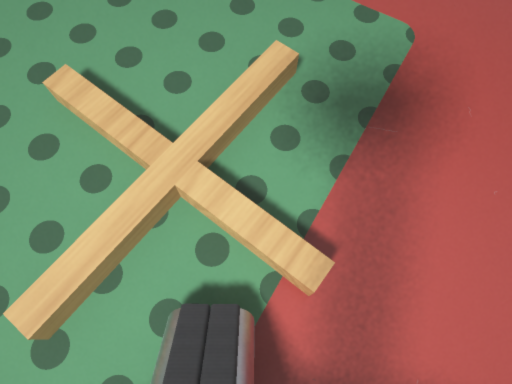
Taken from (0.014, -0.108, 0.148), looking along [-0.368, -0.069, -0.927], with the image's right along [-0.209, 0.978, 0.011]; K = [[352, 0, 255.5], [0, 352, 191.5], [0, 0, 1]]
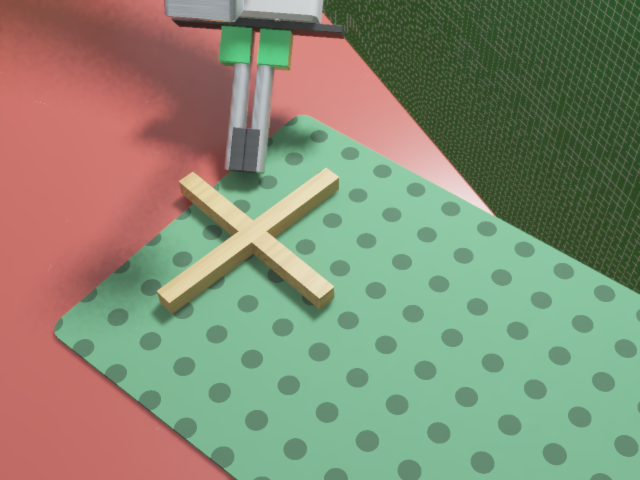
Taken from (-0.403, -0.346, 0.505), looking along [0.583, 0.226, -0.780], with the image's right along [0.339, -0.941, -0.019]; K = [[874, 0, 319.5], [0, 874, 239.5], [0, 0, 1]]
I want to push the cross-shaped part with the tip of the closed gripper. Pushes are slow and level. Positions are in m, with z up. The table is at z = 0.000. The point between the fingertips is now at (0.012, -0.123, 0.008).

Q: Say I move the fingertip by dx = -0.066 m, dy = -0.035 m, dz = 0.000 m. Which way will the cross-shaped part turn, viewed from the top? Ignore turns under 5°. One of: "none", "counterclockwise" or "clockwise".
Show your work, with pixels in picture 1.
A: The push goes from (211, 320) to (172, 151).
In picture 1, it goes mostly up.
The center of mass is at (177, 170).
The push's line passes through the center of mass.
Pushing up, through the center of mass, slides it with almost no turn.
Answer: none
